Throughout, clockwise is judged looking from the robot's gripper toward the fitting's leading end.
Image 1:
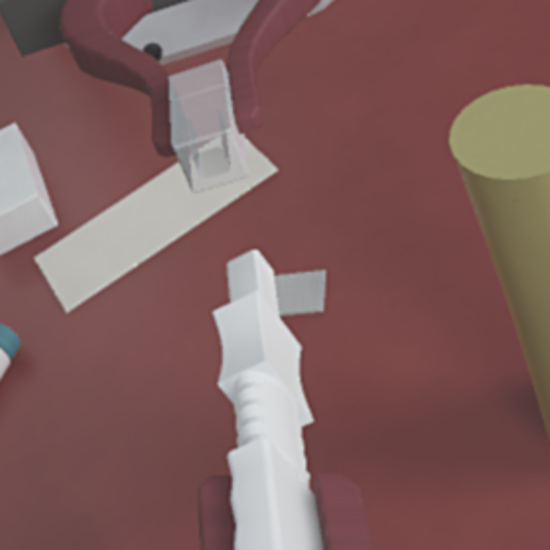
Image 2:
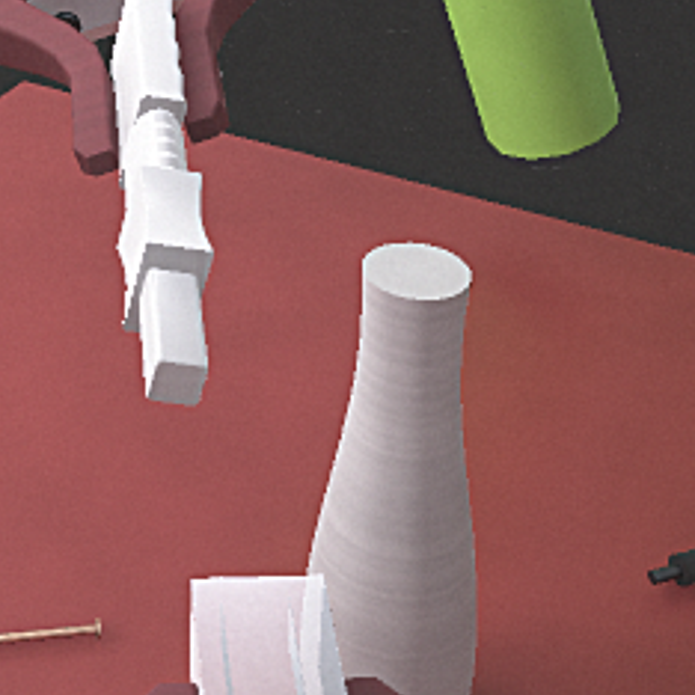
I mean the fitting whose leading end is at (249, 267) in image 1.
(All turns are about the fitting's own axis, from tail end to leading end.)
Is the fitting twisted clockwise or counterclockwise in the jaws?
Counterclockwise
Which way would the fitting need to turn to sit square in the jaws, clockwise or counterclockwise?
Clockwise
